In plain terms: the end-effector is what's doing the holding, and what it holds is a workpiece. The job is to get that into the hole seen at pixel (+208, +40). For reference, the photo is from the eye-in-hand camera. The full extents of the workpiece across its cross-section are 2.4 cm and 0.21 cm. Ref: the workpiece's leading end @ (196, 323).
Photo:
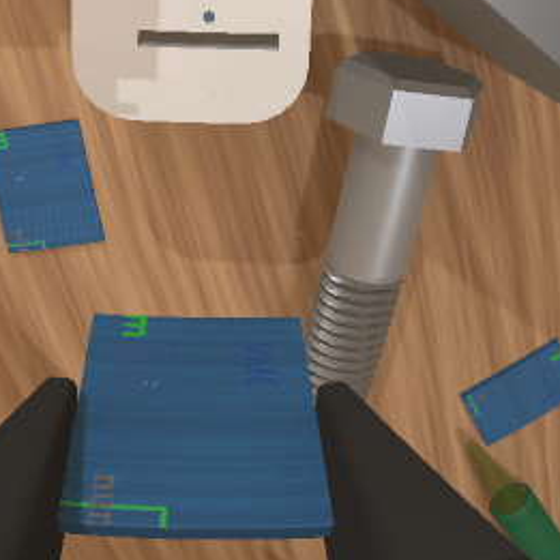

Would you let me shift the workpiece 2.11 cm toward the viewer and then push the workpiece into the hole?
No. Swing the workpiece's rear end 7° toward the viewer, pivoting on its leading end. Then make that move, and guide it straight in.
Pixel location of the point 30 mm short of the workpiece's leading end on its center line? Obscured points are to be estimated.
(195, 518)
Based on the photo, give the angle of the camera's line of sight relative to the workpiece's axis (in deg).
39°
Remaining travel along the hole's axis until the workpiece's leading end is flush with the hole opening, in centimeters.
Unclear when looking along the axis: about 5.60 to 7.20 cm. A look from the side would help.
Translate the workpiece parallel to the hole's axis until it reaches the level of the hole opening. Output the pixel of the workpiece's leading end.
(202, 152)
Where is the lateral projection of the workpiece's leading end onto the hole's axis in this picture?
(205, 159)
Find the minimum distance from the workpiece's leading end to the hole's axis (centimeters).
2.11 cm
